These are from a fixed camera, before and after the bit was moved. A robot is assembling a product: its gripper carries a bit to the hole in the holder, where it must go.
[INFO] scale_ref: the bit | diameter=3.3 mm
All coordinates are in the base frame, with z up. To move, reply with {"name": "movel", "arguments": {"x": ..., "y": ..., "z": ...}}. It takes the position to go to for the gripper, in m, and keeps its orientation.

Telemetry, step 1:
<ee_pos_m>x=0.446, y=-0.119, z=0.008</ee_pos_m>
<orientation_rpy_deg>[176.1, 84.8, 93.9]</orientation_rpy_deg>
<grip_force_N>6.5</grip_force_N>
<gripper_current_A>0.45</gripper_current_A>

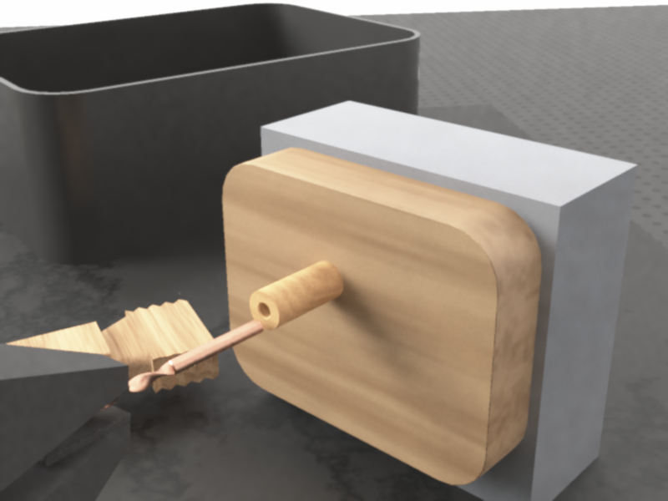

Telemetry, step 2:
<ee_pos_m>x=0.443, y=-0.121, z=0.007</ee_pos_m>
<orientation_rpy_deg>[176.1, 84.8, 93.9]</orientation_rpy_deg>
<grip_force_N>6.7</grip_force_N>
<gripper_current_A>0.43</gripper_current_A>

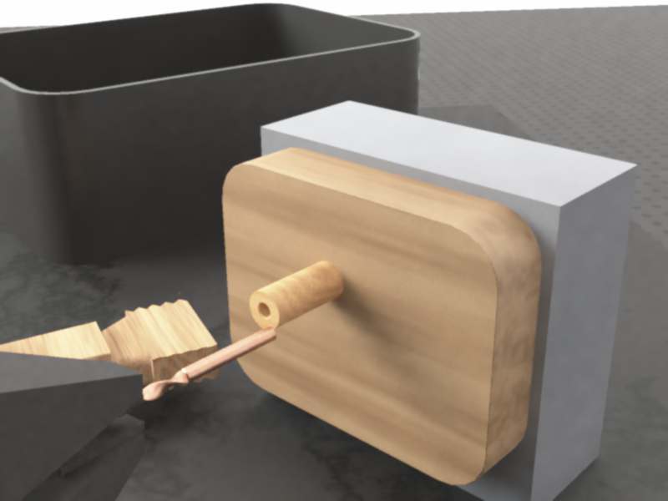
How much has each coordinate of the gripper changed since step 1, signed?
x=-0.003, y=-0.002, z=-0.001
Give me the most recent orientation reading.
[176.1, 84.8, 93.9]
